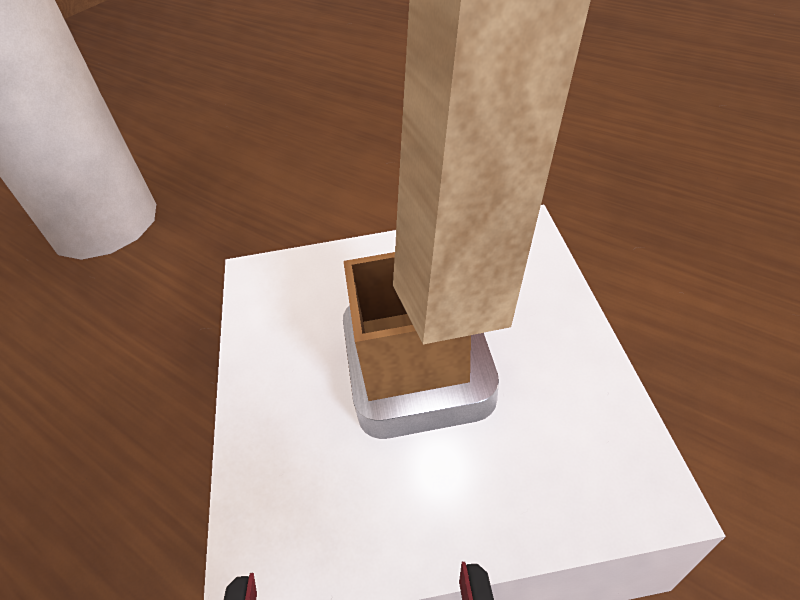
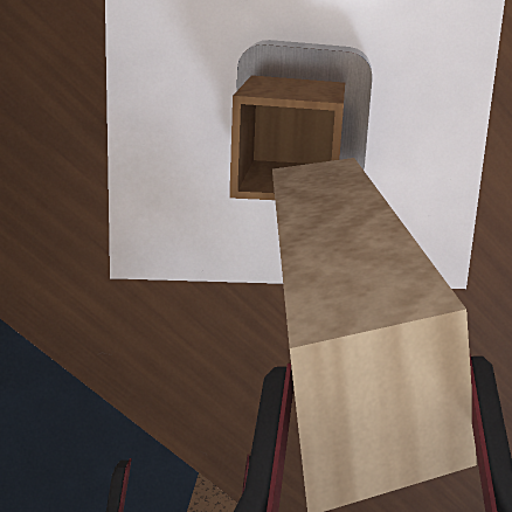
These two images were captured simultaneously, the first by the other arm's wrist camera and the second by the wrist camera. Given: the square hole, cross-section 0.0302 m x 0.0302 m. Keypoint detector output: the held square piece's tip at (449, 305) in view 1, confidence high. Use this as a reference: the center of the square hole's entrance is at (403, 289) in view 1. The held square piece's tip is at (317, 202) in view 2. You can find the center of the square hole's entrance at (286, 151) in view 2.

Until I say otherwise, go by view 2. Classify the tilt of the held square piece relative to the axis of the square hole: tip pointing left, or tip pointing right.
left
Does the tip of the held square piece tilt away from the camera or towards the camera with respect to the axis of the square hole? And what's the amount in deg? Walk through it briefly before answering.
Tip at (317, 202)
50 mm back along its center line: (338, 263)
If it were straight, that would be at (304, 287)
The difference has a component of 28.5 px towards the camera
At about 3.74 px/mm, that's 28.5 / 3.74 = 7.6 mm
Its rear end leans asin(7.6 / 50) = 9° that way, so its tip points away from the camera
=> 9 deg away
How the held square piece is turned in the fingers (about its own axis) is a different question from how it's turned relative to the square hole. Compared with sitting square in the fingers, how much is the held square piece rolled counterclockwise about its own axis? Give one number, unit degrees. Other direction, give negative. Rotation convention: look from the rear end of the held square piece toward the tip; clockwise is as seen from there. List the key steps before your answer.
Across its tip, its midline runs from (276, 208) to (357, 196)
Square in the fingers, that would run from (276, 206) to (357, 198)
So it's rolled about 4° counterclockwise
=> 4
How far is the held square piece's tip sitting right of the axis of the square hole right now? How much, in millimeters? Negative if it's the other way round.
14.2
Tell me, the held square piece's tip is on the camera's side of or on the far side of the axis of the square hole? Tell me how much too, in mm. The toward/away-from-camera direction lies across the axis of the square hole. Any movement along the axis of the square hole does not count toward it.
12.9 mm to the far side
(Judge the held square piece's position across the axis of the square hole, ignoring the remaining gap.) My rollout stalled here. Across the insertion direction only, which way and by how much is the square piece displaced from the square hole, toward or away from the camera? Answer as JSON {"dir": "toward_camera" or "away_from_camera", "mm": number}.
{"dir": "away_from_camera", "mm": 12.9}
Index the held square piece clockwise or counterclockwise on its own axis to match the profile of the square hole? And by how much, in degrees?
9 deg clockwise
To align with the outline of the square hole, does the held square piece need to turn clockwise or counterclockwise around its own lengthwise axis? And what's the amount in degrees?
9 deg clockwise
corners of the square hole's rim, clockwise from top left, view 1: (351, 264), (439, 249), (460, 316), (362, 333)
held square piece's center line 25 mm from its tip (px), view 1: (460, 233)
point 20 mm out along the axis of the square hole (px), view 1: (398, 242)
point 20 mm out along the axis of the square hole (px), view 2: (277, 173)
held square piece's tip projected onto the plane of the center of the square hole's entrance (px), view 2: (319, 195)
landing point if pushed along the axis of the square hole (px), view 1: (450, 318)
